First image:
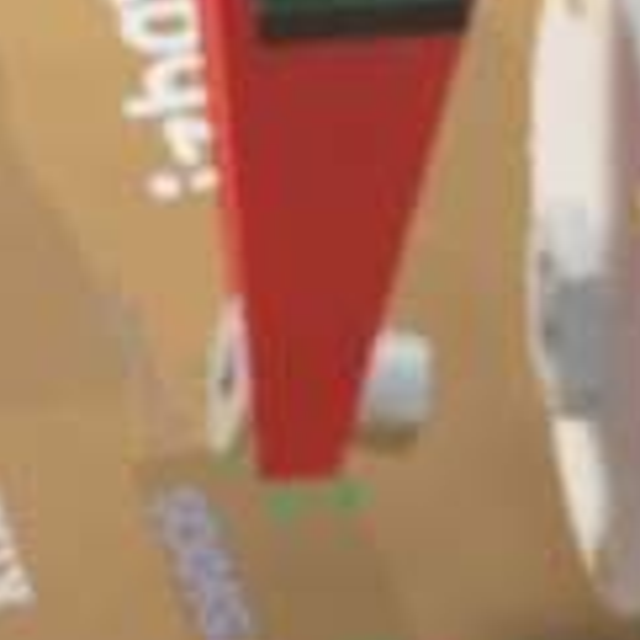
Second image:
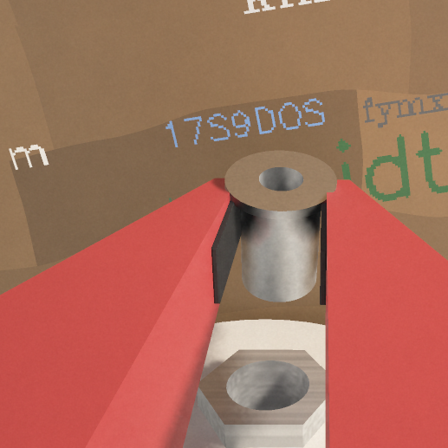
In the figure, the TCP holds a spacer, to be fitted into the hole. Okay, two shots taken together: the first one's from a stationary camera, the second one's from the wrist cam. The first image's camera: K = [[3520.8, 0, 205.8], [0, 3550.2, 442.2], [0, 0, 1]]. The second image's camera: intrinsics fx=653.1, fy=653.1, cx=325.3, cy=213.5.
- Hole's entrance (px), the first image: (547, 313)
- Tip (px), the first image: (410, 396)
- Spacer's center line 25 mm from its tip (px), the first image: (239, 373)
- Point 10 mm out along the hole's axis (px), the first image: (476, 319)
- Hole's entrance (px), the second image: (268, 383)
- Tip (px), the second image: (279, 276)
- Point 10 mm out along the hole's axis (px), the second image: (267, 344)
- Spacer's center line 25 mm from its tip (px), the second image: (281, 184)
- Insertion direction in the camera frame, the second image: [-0.01, 0.93, 0.36]
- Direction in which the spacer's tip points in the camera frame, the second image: [-0.06, 0.81, 0.58]
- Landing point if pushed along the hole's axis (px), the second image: (280, 345)
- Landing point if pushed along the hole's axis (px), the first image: (538, 385)
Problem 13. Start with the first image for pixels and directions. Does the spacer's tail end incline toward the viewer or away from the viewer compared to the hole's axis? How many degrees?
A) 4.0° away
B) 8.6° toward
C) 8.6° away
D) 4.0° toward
B
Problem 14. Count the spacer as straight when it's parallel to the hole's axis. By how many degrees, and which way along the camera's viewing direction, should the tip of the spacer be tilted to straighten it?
8.6° toward the camera
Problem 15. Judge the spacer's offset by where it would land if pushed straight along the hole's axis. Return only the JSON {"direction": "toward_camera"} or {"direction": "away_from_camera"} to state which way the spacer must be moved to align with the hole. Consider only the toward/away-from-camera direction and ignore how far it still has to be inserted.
{"direction": "toward_camera"}
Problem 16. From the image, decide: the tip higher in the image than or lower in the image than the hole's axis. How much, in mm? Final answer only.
Lower, 9.8 mm
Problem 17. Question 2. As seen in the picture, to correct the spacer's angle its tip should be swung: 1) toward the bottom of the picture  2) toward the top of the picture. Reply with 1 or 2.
2
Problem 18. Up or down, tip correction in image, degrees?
Up 12.1°
